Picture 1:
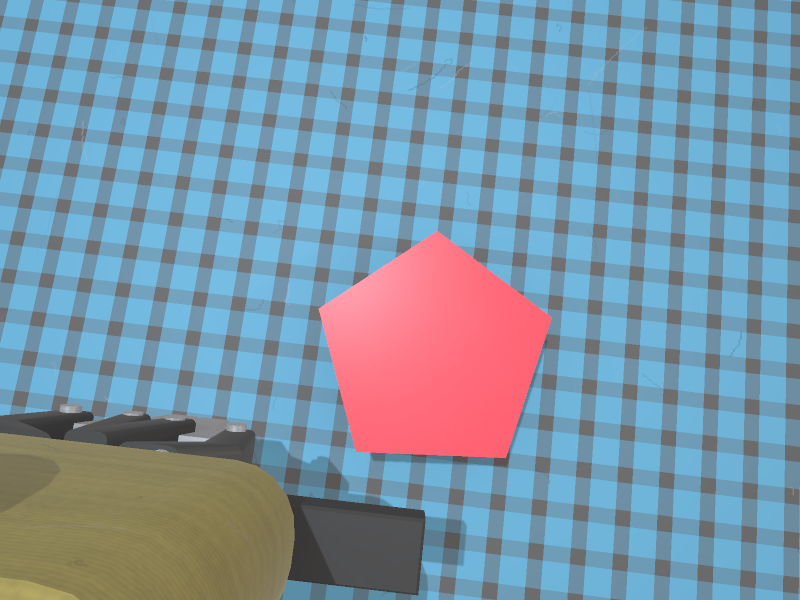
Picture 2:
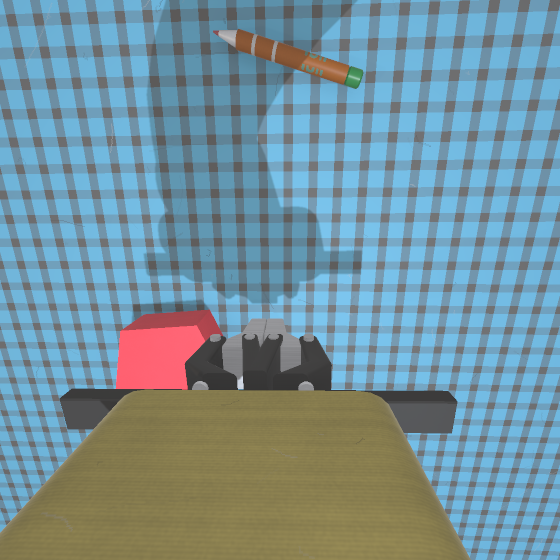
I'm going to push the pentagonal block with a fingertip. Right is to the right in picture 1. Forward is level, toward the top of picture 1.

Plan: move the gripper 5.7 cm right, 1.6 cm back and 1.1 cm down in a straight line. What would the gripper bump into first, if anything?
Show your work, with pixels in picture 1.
Path of the gripper's tip: (194, 452) to (389, 499)
Height above the table: 4.6 cm to 3.5 cm
Nothing is in the way.
Answer: Nothing
